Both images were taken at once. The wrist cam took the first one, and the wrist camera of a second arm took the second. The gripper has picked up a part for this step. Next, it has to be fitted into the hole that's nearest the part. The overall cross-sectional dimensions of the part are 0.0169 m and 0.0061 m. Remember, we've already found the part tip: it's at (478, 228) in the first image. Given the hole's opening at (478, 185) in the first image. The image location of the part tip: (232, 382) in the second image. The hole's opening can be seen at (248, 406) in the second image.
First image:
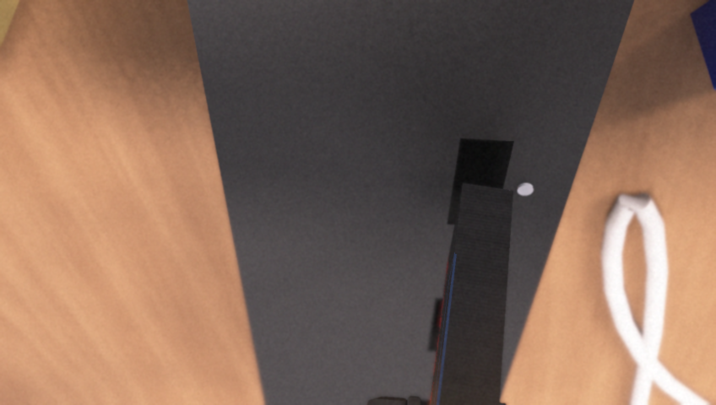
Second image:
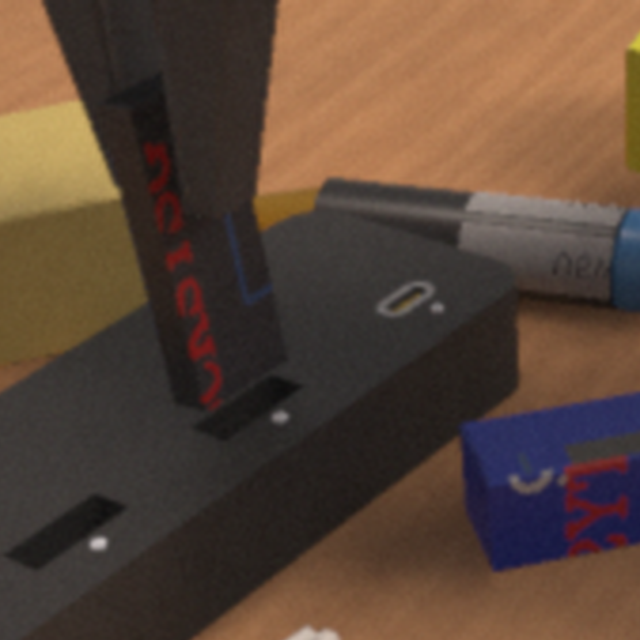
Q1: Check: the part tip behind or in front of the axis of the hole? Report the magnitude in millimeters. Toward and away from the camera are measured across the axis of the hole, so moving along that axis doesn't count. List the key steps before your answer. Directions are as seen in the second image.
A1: The second image: tip at (232, 382), hole at (248, 406)
The first image: tip at (478, 228), hole at (478, 185)
Let g be the gap along the axis, d the offset away from the second image's camera, and s the offset to the right in the second image
s ≈ -1.7 mm
In the second image it looks 3.6 mm out along the axis: 0.86 g + 0.51 d = 3.6
In the first image it looks 5.5 mm out along the axis: 0.76 g - 0.51 d - 0.4 s = 5.5
Solving: g = 5.2 mm, d = -1.7 mm
Answer: 1.7 mm in front

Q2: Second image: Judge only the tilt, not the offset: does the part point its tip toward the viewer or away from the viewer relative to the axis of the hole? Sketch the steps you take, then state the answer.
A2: If it were straight, the part would be seen about 60° from end-on
It's seen about 65° from end-on
Its back end leans 65 - 60 = 5° away from the viewer, so its tip points toward the viewer
Answer: toward

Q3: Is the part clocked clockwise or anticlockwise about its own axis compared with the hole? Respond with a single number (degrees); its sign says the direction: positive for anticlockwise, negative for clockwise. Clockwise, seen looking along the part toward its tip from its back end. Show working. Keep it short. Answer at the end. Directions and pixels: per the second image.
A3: Across its tip, its midline runs from (190, 409) to (272, 356)
Matched to the hole, that would run from (191, 409) to (271, 356)
So it's rolled about 1° clockwise
Answer: -1

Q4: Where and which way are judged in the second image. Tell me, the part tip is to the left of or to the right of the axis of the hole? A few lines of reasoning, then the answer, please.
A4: Tip at (232, 382), hole at (248, 406)
Gap along the axis ≈ 5.2 mm
Pushed straight in, it lands at (237, 414)
Its miss has a component of 11.9 px to the left
Scale that way ≈ 7.03 px/mm
Offset = 11.9 / 7.03 = 1.7 mm
Answer: left

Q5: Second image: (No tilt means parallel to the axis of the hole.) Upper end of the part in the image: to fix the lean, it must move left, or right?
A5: right

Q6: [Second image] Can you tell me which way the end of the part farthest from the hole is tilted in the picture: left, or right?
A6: Left
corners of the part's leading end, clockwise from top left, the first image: (462, 181), (513, 189), (491, 268), (447, 262)
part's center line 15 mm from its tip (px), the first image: (468, 327)
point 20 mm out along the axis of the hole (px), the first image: (483, 316)
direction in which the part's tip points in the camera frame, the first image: [0.17, -0.76, 0.63]
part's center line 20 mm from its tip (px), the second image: (199, 245)
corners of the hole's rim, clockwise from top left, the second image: (190, 428), (270, 373), (305, 386), (224, 441)
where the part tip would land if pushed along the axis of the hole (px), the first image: (477, 197)
